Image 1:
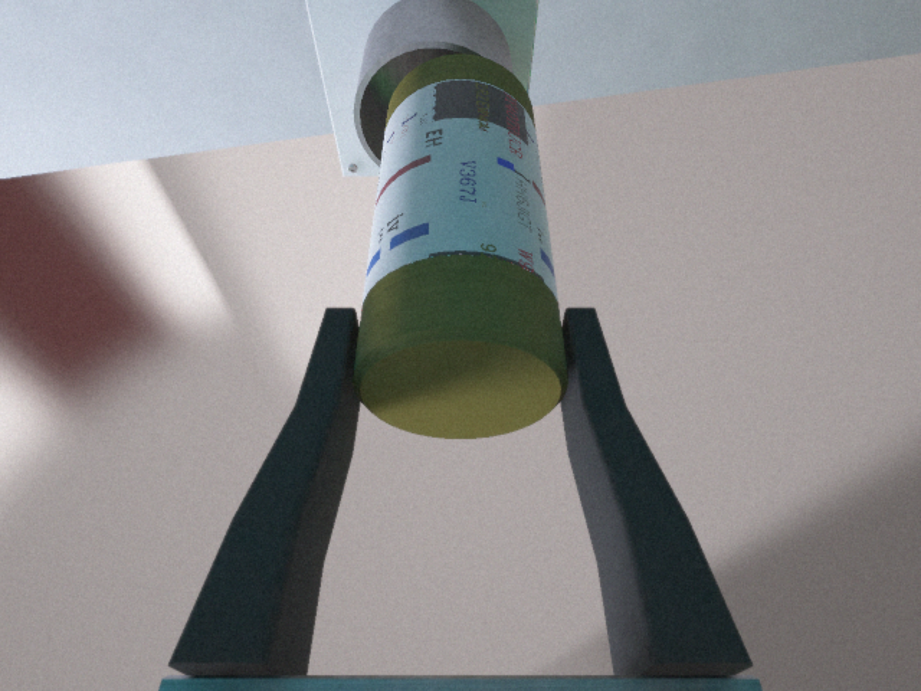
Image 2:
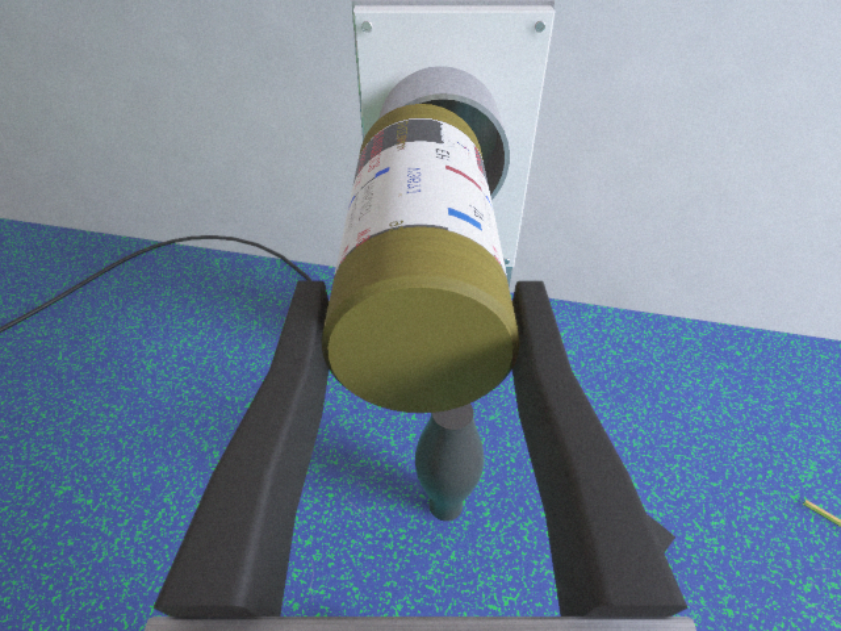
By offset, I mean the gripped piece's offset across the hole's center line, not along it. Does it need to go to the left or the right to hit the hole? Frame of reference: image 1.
left

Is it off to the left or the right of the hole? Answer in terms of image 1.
right
